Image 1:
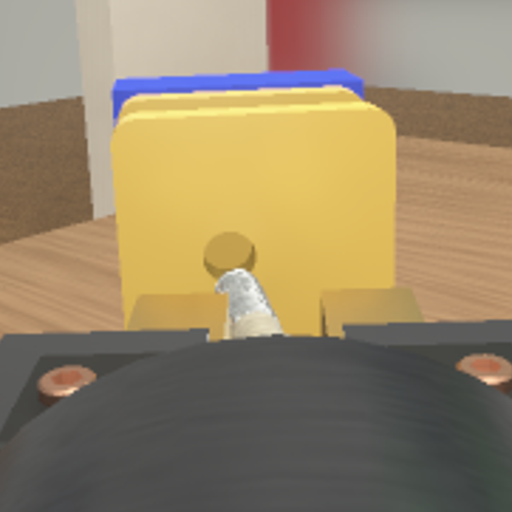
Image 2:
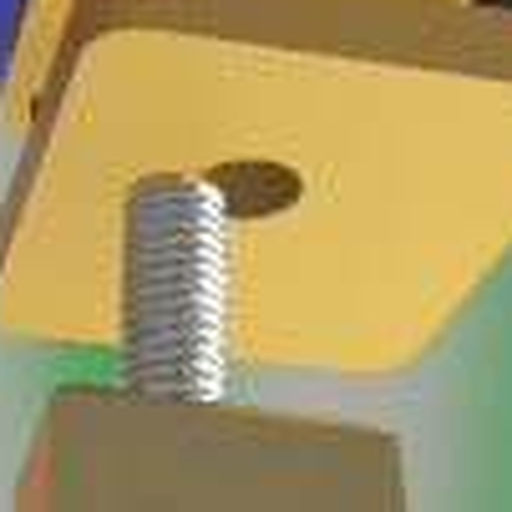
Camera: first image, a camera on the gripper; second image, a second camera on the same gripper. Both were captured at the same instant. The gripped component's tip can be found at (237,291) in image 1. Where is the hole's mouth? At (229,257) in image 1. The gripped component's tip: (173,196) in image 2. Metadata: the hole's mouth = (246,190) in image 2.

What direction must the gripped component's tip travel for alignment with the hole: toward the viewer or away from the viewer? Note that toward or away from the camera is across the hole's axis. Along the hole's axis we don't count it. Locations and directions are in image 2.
Away
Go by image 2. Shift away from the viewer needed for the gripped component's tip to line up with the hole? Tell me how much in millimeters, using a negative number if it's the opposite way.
+1
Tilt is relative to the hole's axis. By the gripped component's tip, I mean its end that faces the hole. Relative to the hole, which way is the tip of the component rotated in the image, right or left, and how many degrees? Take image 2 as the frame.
Right, 2 degrees
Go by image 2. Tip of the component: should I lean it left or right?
Left.
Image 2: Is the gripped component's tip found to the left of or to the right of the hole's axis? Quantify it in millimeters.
6 mm left
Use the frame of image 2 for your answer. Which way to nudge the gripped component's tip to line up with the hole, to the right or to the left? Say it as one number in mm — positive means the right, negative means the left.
+6
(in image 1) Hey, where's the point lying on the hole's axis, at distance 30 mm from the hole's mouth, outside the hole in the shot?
(246,326)
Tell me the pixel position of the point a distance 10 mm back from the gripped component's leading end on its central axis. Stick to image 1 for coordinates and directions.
(246,314)
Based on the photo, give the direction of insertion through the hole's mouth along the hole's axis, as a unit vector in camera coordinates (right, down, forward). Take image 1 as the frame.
[-0.12, -0.26, 0.96]
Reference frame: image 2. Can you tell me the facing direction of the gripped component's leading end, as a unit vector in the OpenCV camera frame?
[0.03, -0.84, 0.54]
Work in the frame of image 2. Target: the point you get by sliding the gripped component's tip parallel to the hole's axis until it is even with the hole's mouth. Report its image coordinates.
(173,187)
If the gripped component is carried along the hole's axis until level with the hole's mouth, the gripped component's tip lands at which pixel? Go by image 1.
(236,289)
